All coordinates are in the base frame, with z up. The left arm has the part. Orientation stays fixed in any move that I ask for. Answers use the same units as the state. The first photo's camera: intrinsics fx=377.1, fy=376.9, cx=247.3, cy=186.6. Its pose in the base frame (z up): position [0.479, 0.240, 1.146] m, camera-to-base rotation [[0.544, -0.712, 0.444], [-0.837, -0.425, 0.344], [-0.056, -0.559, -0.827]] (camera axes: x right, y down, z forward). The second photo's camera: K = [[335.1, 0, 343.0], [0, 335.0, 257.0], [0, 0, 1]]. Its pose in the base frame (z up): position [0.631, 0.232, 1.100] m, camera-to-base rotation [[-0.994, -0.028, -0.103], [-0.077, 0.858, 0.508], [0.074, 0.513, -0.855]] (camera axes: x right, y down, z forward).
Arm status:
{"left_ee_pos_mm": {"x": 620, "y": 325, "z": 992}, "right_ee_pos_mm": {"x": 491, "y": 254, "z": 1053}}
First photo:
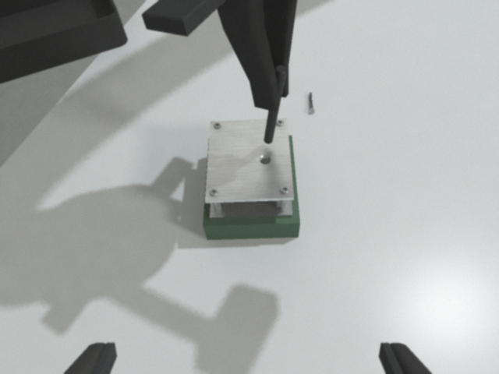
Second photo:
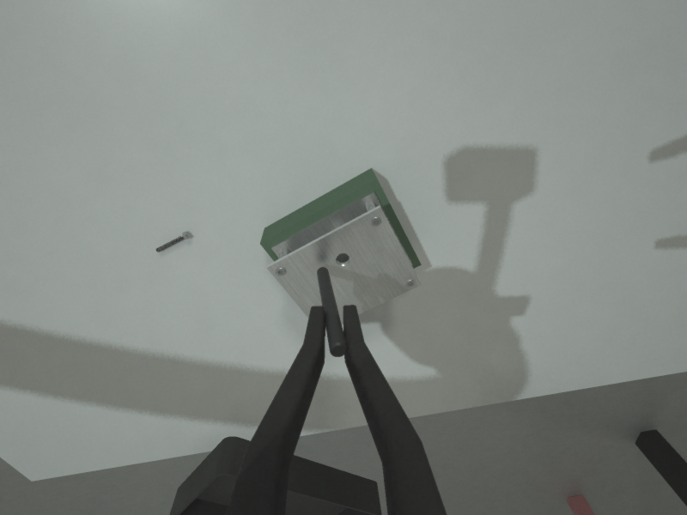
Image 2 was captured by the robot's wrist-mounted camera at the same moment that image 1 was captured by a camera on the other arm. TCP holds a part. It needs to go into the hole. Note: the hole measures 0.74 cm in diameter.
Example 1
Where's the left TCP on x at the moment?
620
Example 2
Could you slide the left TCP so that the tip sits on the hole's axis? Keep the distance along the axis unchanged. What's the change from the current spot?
{"x": -11, "y": -4, "z": 0}
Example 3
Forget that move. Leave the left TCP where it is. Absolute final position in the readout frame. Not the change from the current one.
{"x": 620, "y": 325, "z": 992}
